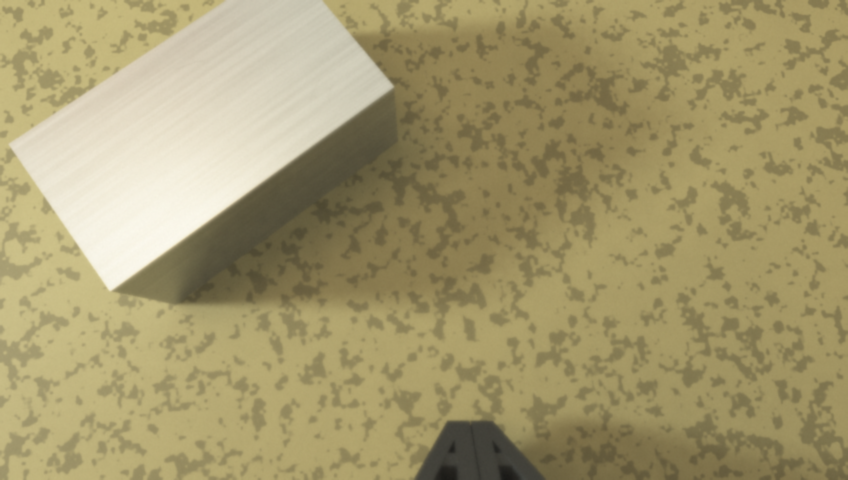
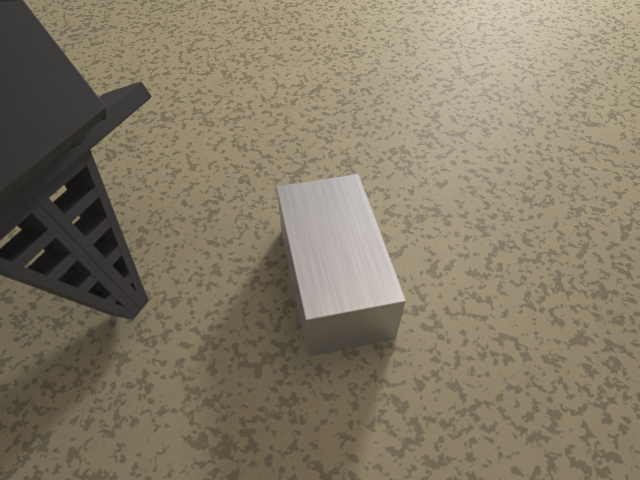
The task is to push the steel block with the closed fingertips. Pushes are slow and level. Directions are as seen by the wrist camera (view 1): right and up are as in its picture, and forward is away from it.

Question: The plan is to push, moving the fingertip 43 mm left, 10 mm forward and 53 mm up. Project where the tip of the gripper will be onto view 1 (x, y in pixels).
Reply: (246, 164)

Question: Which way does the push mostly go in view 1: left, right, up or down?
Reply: up

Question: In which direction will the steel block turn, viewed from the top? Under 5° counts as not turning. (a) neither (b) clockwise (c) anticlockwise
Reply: a

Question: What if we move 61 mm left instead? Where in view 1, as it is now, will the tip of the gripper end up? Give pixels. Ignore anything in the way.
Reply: (126, 454)
